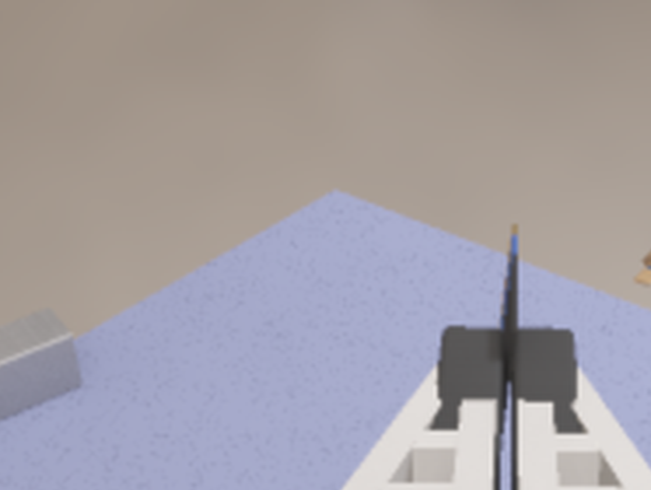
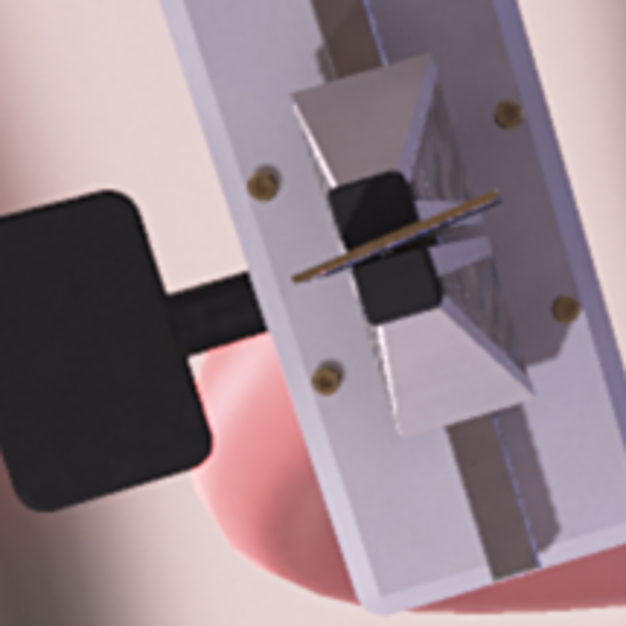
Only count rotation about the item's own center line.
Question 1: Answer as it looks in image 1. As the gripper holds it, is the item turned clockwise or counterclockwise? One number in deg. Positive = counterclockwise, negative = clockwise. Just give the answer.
-6

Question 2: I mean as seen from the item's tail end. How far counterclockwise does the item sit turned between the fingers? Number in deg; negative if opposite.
-6

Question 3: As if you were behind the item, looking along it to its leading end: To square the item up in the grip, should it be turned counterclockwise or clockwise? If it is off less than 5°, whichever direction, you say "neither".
counterclockwise

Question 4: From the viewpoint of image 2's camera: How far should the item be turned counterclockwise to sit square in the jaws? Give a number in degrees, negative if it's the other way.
-6
